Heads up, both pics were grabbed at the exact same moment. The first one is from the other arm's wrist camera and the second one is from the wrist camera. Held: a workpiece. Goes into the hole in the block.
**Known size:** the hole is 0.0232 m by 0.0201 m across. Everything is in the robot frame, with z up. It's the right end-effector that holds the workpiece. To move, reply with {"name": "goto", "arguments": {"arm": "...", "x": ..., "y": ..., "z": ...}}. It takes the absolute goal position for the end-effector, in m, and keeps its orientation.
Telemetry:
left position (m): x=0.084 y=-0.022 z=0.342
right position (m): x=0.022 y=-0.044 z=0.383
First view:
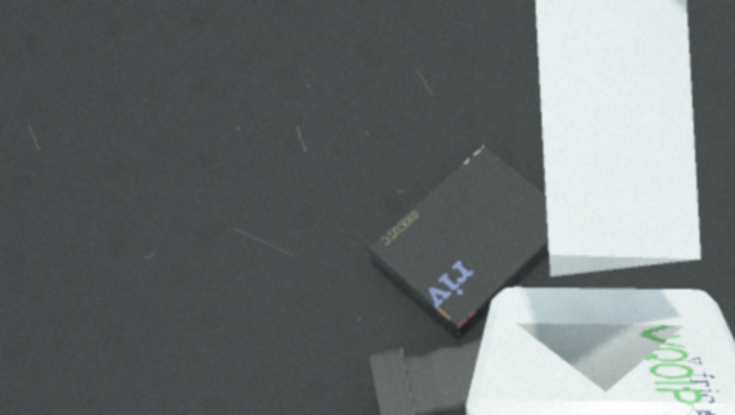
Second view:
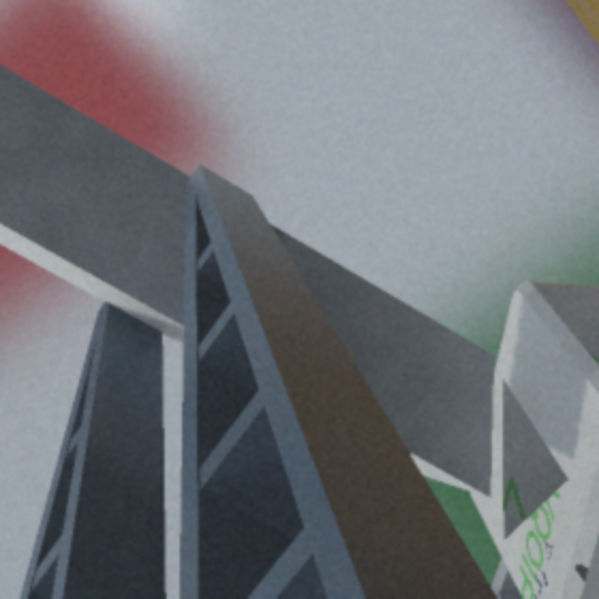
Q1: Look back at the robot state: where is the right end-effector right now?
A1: x=0.022 y=-0.044 z=0.383

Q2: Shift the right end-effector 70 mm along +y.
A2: {"name": "goto", "arguments": {"arm": "right", "x": 0.022, "y": 0.026, "z": 0.383}}
